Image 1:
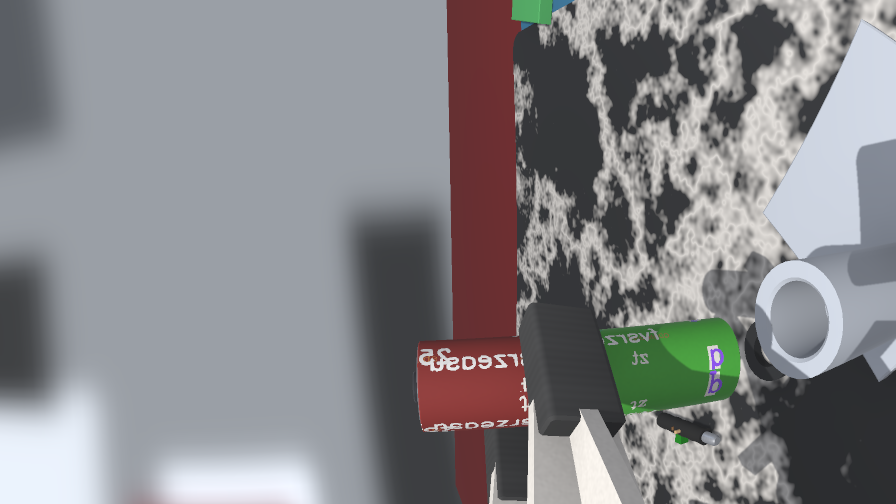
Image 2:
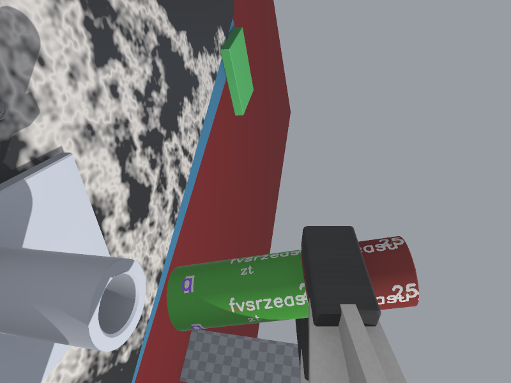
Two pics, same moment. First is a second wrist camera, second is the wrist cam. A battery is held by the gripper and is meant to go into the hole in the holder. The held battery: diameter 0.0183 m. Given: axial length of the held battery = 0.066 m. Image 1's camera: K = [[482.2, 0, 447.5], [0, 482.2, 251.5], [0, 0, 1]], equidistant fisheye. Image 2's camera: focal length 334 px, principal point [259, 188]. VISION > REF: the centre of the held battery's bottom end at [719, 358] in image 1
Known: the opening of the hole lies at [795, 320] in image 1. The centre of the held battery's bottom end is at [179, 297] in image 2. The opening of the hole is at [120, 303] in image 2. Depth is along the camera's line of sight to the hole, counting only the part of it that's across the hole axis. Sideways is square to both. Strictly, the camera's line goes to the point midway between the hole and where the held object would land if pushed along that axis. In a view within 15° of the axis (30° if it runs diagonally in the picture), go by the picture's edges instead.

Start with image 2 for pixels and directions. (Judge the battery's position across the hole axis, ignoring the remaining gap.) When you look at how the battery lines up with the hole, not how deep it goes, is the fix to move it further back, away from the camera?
Yes

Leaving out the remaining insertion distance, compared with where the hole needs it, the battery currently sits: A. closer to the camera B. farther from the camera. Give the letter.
A

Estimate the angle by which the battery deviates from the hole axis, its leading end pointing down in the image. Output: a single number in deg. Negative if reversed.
13

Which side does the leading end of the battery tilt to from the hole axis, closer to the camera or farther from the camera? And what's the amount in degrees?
0 degrees

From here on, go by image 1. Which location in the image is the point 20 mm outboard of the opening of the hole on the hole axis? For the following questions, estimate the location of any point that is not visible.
[742, 335]

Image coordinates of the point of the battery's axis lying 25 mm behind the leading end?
[616, 372]

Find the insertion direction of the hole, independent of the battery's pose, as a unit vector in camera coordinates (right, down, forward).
[0.98, -0.08, 0.20]

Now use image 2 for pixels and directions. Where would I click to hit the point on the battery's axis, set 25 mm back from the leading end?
[261, 287]

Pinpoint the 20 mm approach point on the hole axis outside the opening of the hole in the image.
[176, 310]

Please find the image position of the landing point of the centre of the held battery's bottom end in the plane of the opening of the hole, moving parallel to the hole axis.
[113, 289]

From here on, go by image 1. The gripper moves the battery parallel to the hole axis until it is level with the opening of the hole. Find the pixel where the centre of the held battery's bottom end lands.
[782, 339]

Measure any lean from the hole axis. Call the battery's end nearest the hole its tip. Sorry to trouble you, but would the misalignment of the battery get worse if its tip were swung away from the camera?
No
